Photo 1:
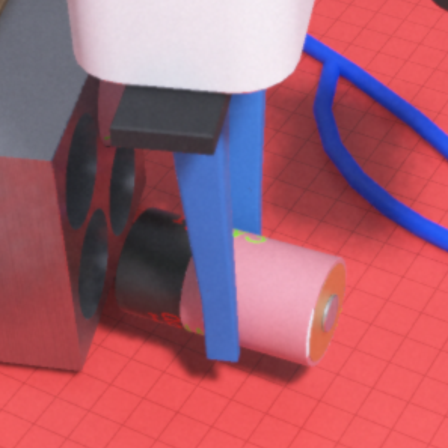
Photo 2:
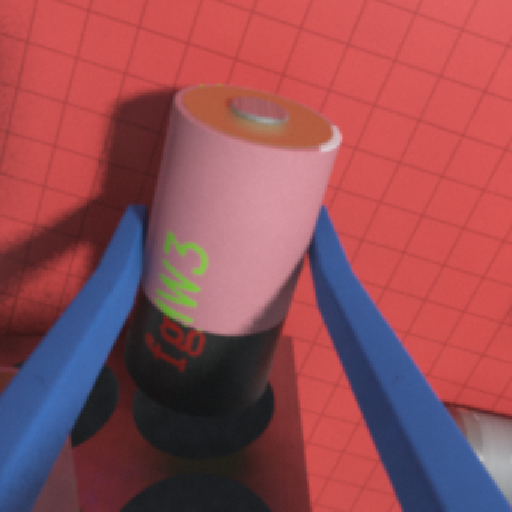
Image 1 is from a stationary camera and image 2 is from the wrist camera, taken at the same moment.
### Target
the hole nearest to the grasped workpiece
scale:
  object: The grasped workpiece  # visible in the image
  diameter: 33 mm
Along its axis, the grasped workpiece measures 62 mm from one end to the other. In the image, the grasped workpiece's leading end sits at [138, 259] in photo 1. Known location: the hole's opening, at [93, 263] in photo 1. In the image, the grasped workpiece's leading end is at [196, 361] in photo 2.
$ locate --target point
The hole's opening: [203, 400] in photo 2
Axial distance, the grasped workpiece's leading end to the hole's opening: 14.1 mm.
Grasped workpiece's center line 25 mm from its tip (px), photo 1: [214, 280]
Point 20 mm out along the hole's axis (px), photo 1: [157, 270]
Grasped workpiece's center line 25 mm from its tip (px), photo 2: [219, 269]
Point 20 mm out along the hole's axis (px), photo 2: [201, 331]
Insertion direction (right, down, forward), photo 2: [0.00, 0.93, 0.37]
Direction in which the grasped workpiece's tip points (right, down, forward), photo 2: [-0.22, 0.91, 0.36]
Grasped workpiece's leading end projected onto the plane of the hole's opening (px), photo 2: [198, 409]
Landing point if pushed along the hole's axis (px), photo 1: [93, 254]
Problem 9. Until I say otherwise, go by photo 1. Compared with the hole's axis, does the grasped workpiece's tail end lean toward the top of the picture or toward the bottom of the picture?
Down
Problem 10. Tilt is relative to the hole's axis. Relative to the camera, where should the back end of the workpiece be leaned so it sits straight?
Away from the camera
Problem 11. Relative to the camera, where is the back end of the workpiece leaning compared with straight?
Toward the camera
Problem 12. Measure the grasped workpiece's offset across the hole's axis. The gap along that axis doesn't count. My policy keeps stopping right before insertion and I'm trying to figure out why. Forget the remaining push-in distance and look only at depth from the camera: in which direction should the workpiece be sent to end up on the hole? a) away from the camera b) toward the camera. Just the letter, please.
a
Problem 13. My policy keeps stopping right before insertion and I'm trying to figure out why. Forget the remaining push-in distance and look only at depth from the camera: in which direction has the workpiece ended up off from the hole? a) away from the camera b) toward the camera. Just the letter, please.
b
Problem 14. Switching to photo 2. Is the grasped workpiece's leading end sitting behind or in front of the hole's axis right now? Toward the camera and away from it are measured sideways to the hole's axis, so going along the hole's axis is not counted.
In front
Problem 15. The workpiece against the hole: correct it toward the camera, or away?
away
